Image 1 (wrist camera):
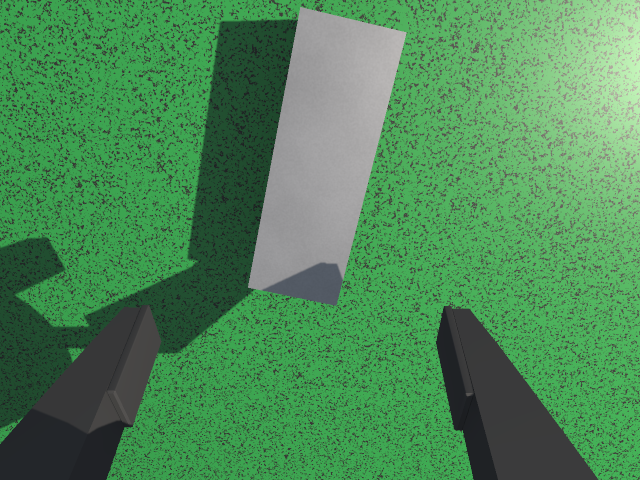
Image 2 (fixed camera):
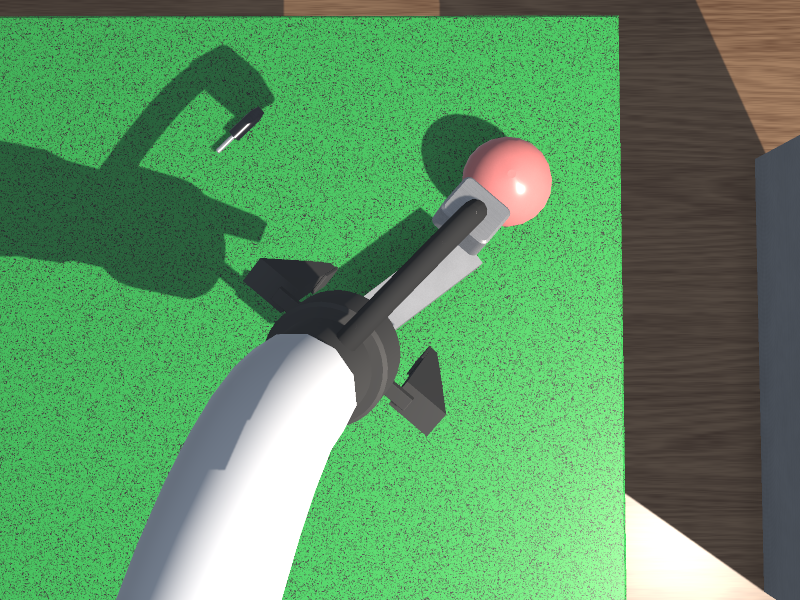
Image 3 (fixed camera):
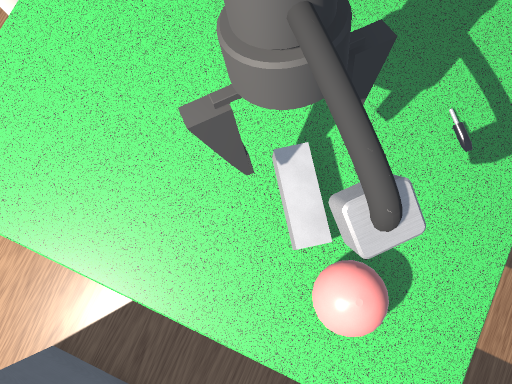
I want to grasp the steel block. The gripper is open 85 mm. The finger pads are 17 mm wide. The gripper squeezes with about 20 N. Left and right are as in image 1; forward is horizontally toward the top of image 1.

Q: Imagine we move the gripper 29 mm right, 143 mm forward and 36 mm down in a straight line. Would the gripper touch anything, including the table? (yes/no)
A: yes
